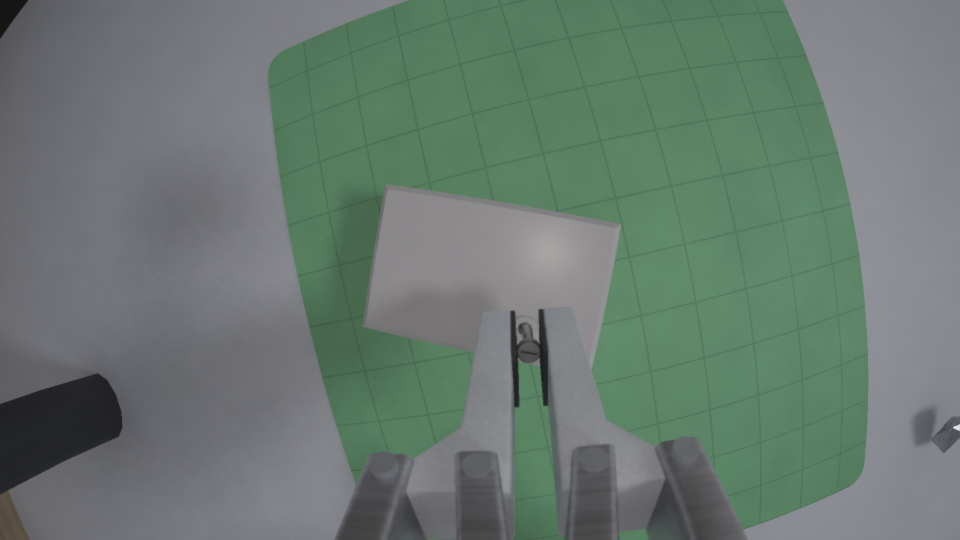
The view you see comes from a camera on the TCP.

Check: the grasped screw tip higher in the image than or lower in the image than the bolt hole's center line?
higher
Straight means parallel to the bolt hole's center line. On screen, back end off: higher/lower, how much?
Lower, 4°
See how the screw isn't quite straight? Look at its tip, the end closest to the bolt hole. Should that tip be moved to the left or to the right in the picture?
Right
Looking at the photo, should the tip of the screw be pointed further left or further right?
It should be pointed further right.
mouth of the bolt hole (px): (524, 329)
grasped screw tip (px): (527, 329)
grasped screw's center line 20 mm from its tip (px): (528, 348)
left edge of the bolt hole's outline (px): (517, 329)
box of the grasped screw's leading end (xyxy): [521, 324, 532, 334]
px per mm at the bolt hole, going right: 3.3
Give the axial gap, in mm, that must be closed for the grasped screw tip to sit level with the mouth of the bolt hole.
Can't tell exactly when looking along the axis: about 4 to 18 mm. A look from the side would settle it.
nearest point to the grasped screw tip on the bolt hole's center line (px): (522, 334)
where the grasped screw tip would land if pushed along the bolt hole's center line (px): (528, 324)
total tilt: 5°
